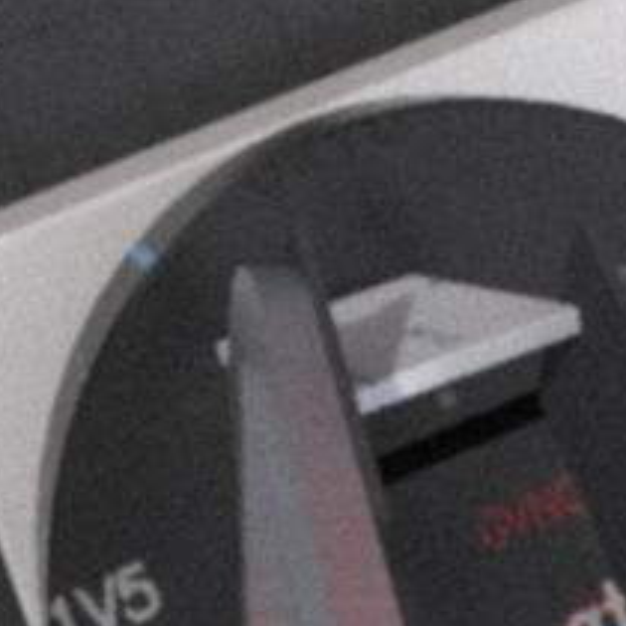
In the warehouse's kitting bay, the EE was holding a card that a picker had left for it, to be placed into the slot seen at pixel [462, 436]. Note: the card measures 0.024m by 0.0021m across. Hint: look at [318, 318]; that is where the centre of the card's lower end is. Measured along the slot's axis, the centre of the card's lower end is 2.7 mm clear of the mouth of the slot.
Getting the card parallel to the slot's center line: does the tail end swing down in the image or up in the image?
Down
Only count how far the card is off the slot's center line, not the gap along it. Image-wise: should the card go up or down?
Down
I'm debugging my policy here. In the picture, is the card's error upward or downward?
Upward
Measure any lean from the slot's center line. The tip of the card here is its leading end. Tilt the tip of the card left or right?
Right
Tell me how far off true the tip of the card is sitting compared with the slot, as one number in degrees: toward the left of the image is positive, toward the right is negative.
9°
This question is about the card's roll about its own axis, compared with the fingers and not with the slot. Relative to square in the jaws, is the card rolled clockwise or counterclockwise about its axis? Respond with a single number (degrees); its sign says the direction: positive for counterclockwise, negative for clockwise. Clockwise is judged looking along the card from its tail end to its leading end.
+16
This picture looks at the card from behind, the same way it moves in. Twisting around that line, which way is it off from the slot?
Clockwise.
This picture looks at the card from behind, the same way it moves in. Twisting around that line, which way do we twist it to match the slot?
Counterclockwise.
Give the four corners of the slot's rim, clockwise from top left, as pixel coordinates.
[352, 467], [558, 378], [570, 406], [364, 496]
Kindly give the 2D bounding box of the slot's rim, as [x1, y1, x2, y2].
[352, 378, 570, 496]
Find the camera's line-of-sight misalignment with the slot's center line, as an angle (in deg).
23
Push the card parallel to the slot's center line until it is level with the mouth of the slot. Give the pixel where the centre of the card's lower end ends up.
[311, 314]
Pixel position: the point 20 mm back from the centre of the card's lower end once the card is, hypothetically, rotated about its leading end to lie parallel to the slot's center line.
[373, 353]
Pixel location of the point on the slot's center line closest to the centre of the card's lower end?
[471, 442]
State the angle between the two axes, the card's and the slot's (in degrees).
10
